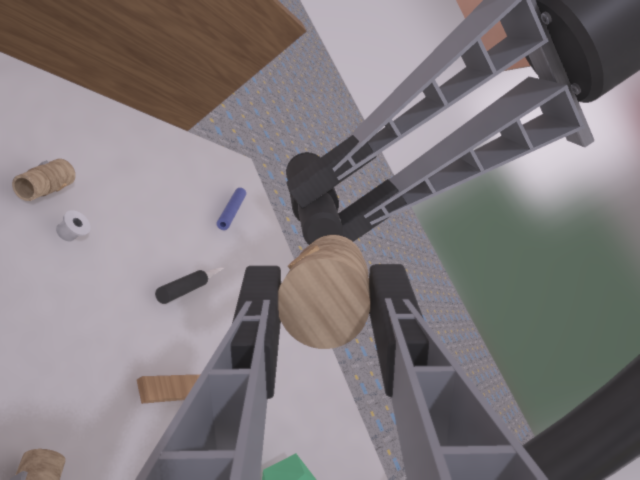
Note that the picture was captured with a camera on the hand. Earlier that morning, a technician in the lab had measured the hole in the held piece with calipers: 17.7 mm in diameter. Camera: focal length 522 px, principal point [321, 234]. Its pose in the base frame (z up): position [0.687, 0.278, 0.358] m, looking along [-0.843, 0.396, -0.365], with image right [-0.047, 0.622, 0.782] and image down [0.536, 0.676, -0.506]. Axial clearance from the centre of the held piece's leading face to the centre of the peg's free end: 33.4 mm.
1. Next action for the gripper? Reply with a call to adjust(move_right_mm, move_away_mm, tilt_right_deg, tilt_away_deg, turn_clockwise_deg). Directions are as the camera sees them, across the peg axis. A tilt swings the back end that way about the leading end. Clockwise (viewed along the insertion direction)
adjust(-0.4, 2.3, 6, 19, 0)
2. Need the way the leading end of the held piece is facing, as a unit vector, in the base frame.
[-0.92, 0.34, -0.22]
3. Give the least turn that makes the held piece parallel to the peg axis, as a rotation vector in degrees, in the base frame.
[-4, 2, 19]
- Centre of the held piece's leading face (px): [333, 265]
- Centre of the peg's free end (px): [323, 232]
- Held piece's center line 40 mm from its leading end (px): [325, 295]
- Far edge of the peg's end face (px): [327, 246]
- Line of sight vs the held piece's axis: 13°
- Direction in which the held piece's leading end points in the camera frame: [0.08, -0.15, 0.99]
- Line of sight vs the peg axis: 26°
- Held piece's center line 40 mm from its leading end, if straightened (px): [351, 330]
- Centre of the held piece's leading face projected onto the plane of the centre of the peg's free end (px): [322, 227]
